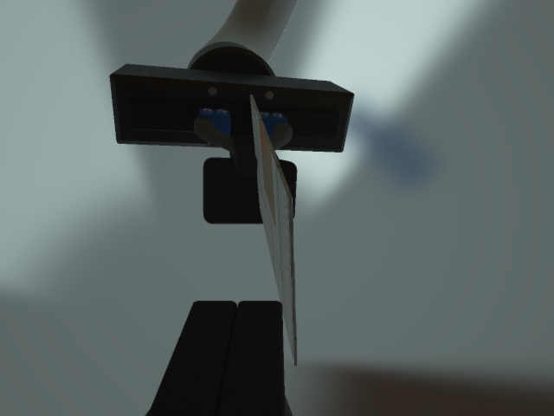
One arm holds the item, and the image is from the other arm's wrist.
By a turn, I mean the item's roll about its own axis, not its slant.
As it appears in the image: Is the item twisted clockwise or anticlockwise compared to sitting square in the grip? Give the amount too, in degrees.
Anticlockwise, 9 degrees
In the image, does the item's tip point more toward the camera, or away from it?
Toward
